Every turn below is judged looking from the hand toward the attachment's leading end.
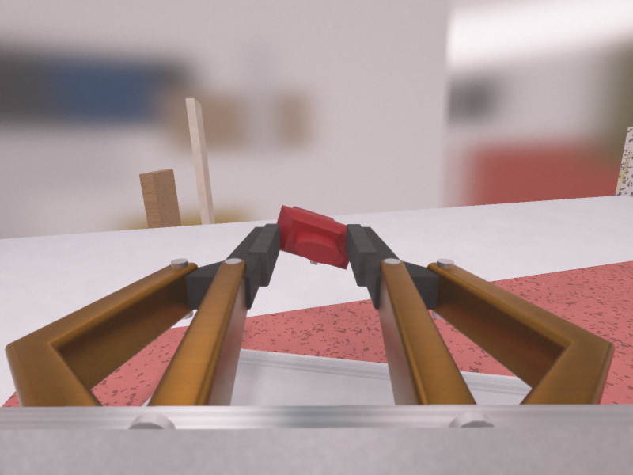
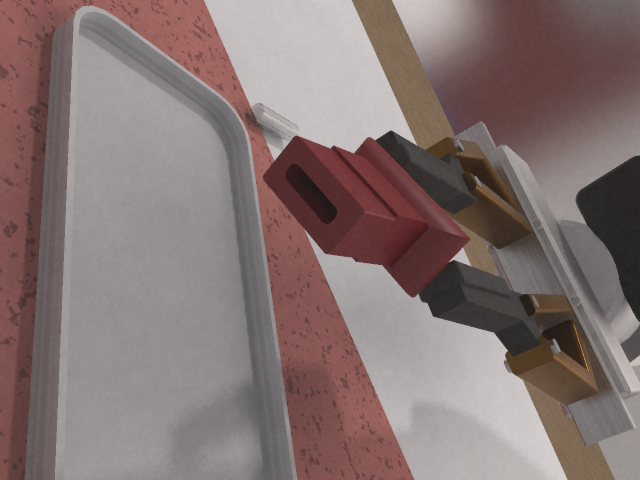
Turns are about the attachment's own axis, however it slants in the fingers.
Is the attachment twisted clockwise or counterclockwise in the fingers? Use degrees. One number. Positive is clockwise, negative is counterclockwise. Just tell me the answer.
+18
